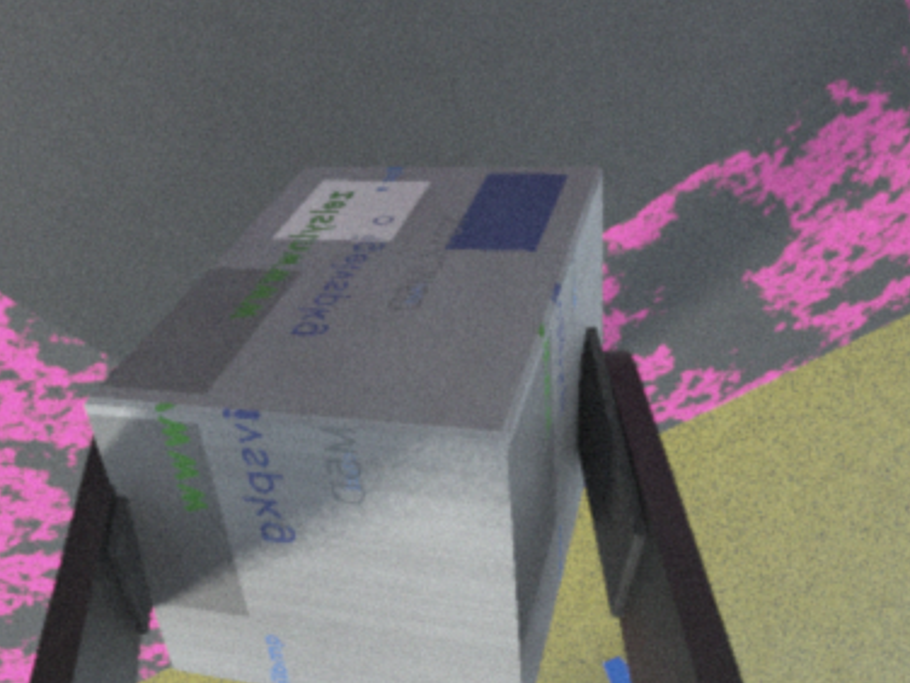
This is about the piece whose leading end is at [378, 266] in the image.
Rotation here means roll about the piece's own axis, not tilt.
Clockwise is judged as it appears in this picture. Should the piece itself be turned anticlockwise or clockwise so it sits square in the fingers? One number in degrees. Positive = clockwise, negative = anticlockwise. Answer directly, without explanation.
-19
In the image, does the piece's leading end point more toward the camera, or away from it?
Toward
